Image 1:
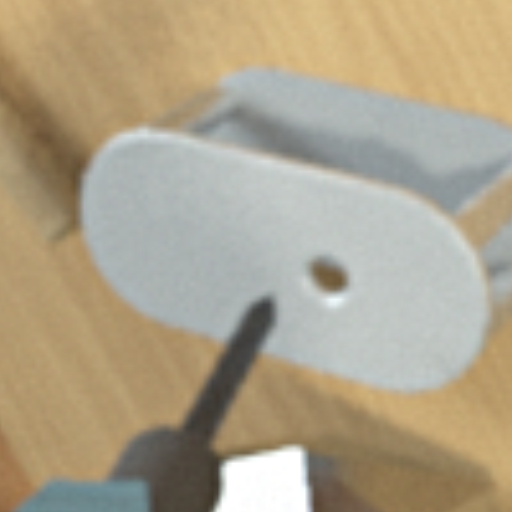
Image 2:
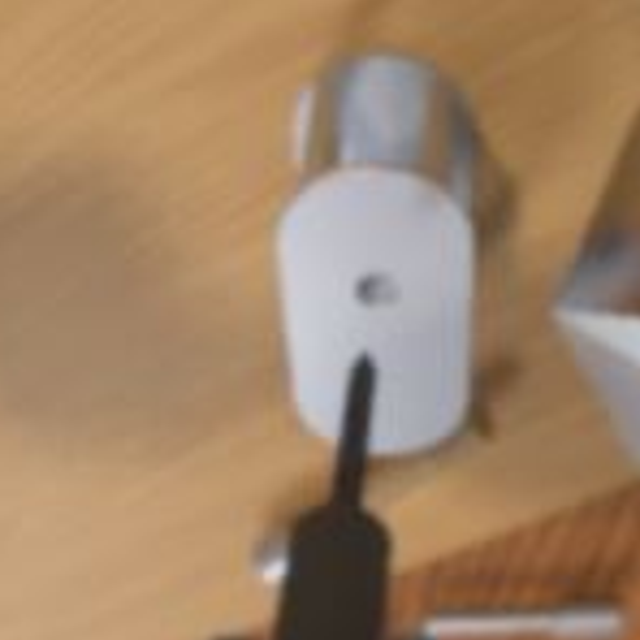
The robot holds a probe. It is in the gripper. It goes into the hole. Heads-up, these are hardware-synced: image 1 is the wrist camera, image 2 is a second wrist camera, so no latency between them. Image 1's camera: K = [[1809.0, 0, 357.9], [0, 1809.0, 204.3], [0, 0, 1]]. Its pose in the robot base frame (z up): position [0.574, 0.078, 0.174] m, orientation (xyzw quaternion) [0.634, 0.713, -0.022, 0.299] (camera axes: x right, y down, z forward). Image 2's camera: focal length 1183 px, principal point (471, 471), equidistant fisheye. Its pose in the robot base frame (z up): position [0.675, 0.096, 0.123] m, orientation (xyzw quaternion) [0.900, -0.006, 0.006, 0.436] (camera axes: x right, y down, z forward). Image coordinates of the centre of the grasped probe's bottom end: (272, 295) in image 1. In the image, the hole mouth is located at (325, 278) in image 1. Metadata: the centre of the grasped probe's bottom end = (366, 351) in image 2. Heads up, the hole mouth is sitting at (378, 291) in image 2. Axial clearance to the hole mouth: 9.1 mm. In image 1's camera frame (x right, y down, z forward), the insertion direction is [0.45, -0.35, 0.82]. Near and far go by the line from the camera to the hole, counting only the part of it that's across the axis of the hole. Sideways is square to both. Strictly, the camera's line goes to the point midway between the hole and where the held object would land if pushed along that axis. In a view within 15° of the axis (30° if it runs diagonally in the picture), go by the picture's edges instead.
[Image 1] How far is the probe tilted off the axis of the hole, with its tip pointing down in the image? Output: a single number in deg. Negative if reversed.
-11
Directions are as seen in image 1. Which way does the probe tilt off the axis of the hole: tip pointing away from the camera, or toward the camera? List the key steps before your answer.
Tip at (272, 295)
30 mm back along its center line: (199, 429)
If it were straight, that would be at (119, 415)
The difference has a component of 45.1 px toward the camera
At about 7.57 px/mm, that's 45.1 / 7.57 = 6.0 mm
Its tail end leans asin(6.0 / 30) = 12° that way, so its tip points away from the camera
Final answer: away
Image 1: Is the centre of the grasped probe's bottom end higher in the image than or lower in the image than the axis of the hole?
higher
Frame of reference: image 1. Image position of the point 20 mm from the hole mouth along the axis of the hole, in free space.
(236, 350)
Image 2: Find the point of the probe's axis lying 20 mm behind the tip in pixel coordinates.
(354, 439)
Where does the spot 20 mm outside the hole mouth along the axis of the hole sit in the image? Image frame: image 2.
(372, 405)
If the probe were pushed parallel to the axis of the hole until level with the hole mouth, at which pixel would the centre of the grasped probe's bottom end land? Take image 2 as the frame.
(369, 301)
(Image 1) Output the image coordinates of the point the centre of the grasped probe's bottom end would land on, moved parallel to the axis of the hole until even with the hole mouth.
(311, 264)
